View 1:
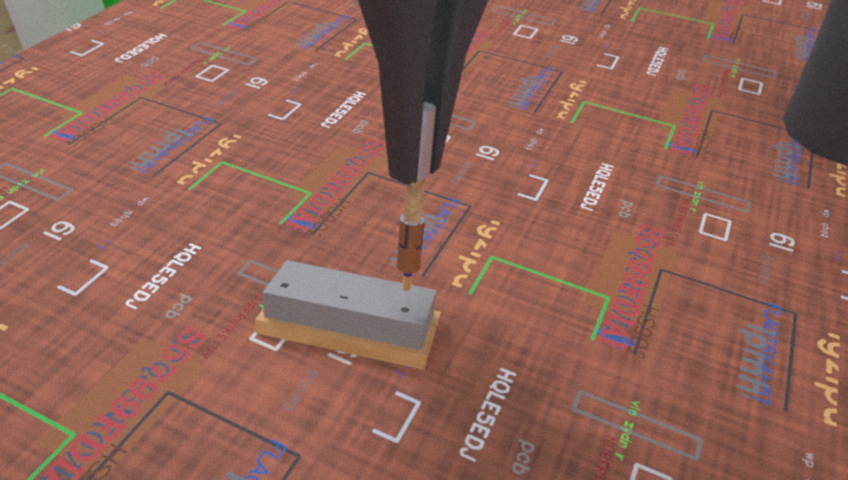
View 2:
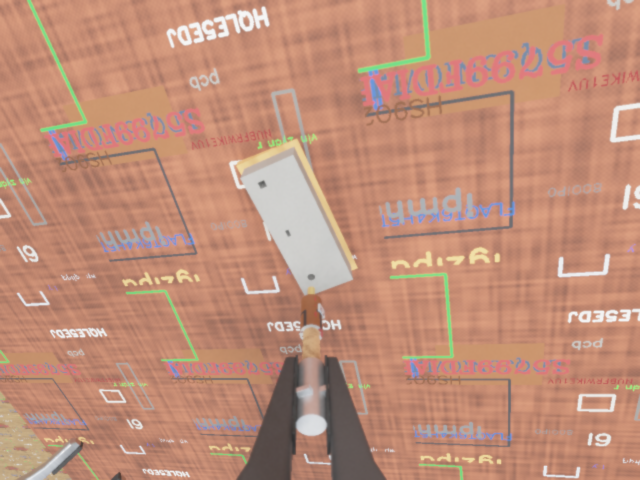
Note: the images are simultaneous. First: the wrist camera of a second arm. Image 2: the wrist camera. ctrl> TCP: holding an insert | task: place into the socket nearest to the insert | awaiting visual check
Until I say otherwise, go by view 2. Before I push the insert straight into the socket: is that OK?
Yes. It's lined up and straight, so slide it straight in.

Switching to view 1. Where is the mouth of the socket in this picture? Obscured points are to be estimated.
(404, 309)

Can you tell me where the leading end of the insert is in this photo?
(406, 288)

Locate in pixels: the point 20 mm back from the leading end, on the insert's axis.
(410, 247)

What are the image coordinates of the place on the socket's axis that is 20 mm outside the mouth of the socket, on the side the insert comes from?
(408, 269)

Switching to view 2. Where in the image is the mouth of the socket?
(311, 277)

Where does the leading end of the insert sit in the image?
(311, 289)

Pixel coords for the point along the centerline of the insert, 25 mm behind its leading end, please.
(311, 322)

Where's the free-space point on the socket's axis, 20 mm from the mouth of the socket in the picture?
(311, 300)

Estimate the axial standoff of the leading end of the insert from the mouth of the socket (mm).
11

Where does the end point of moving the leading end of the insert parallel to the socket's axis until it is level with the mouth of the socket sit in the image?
(311, 277)

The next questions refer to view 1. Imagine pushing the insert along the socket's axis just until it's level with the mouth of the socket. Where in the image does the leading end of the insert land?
(404, 309)
